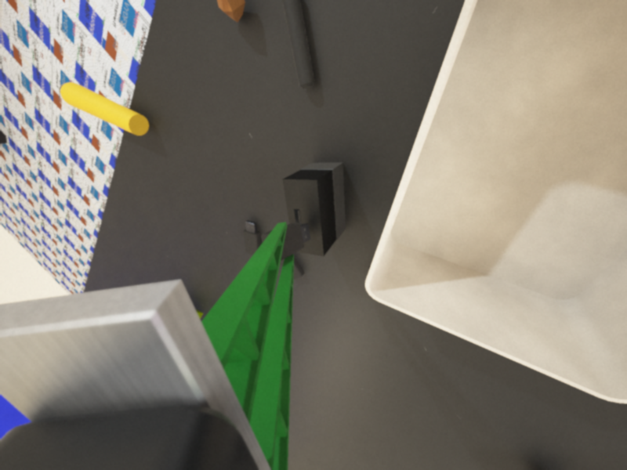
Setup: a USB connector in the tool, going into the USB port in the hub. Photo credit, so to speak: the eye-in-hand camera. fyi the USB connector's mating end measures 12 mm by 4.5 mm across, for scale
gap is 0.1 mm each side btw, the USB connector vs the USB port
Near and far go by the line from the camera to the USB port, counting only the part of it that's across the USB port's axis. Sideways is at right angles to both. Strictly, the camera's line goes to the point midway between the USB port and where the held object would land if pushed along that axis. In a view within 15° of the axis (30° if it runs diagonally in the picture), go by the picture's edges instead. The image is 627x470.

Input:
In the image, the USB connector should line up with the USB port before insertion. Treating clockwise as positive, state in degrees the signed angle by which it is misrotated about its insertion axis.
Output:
-11°
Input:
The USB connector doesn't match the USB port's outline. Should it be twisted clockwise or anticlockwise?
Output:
clockwise
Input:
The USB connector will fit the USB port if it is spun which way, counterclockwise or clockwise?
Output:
clockwise
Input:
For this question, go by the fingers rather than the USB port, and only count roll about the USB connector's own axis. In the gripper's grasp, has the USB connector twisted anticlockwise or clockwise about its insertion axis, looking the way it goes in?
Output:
Anticlockwise
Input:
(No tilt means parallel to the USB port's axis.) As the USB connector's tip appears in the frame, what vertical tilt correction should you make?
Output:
Tip tilted up
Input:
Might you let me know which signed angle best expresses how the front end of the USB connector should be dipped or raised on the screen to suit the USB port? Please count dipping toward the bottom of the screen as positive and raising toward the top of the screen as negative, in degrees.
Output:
-12°
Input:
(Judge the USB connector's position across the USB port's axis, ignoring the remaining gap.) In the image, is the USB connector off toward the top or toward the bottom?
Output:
Bottom
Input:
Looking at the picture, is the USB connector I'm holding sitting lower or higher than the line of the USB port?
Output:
lower
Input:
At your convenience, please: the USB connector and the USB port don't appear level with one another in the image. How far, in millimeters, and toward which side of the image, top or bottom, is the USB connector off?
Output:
Toward the bottom, 13 mm
